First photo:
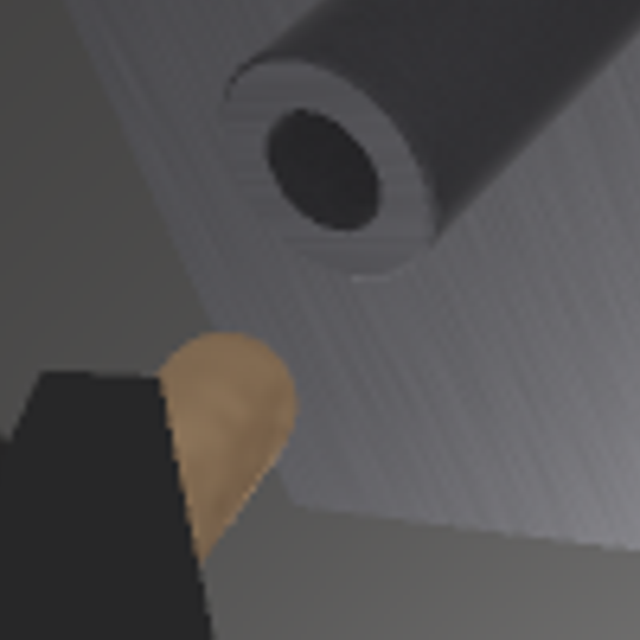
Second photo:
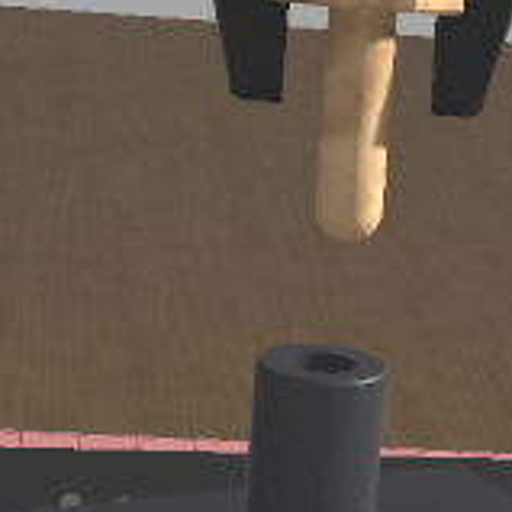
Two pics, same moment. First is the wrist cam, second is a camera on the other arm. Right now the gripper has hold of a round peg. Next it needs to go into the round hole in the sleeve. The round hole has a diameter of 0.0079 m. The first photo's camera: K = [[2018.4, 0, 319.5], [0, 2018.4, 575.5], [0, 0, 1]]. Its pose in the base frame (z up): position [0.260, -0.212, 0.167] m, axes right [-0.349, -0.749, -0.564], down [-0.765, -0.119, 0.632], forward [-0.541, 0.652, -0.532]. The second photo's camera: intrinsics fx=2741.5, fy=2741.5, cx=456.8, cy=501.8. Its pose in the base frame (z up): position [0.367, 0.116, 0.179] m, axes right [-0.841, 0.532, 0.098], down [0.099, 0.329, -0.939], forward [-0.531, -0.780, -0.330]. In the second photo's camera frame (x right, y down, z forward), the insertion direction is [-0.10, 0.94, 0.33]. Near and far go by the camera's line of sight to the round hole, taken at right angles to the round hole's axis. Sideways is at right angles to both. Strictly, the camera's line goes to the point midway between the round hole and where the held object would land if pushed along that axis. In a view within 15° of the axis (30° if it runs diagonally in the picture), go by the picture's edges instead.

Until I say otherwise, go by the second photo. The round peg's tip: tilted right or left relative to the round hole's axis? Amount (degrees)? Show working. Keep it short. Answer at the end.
Tip at [346, 241]
20 mm back along its center line: [359, 60]
If it were straight, that would be at [361, 63]
The difference has a component of 2.8 px left
At about 9.14 px/mm, that's 2.8 / 9.14 = 0.3 mm
Its back end leans asin(0.3 / 20) = 1° that way, so its tip points right
Final answer: Right, 1°
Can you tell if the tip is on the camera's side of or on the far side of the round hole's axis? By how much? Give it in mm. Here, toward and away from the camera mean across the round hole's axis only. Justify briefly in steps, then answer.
The second photo: tip at [346, 241], round hole at [322, 362]
The first photo: tip at [257, 360], round hole at [322, 172]
Let g be the gap along the axis, d the offset away from the second photo's camera, and s the offset to the right in the second photo
s ≈ 1.6 mm
In the second photo it looks 13.6 mm out along the axis: 0.96 g + 0.29 d = 13.6
In the first photo it looks 4.9 mm across the axis (down is positive): 0.87 d + 0.48 s = 4.9
Solving: g = 12.7 mm, d = 4.7 mm
Final answer: Far side, 4.7 mm
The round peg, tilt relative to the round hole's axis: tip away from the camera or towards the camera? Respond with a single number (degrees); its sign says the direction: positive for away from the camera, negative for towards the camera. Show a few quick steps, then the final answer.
Tip at [346, 241]
20 mm back along its center line: [359, 60]
If it were straight, that would be at [361, 63]
The difference has a component of 4.5 px away from the camera
At about 1.66 px/mm, that's 4.5 / 1.66 = 2.7 mm
Its back end leans asin(2.7 / 20) = 8° that way, so its tip points towards the camera
Final answer: -8
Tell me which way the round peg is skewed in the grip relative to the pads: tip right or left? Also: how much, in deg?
0°
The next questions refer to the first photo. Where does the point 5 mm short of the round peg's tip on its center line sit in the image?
[213, 420]
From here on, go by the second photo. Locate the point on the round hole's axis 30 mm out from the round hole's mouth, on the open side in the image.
[344, 95]
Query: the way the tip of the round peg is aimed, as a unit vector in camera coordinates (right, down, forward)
[-0.08, 0.98, 0.20]
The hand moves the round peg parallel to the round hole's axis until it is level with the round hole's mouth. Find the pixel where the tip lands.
[336, 351]
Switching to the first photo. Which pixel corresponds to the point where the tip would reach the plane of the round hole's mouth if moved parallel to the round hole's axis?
[389, 230]
